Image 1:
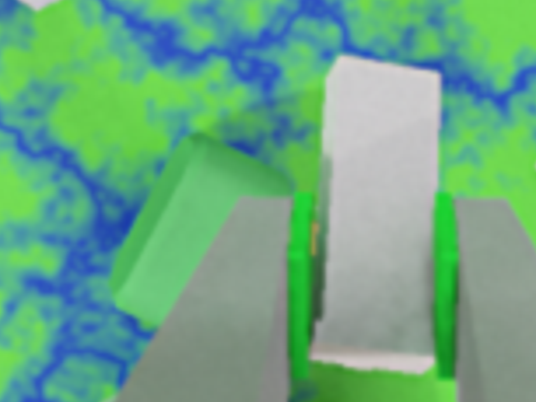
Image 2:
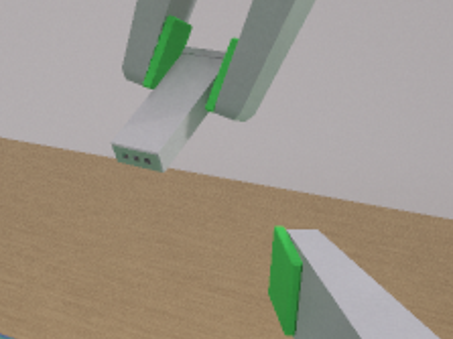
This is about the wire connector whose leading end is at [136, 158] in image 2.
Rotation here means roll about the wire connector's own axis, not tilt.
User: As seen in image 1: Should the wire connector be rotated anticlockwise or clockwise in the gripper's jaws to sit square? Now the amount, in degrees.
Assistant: anticlockwise, 17°

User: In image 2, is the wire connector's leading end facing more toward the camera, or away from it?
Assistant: toward

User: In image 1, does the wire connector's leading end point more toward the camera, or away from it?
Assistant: away

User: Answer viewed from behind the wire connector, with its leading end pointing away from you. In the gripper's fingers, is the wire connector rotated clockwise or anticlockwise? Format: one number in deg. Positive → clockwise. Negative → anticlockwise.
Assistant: +17

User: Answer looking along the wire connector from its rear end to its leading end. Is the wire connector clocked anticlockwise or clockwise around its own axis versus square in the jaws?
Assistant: clockwise
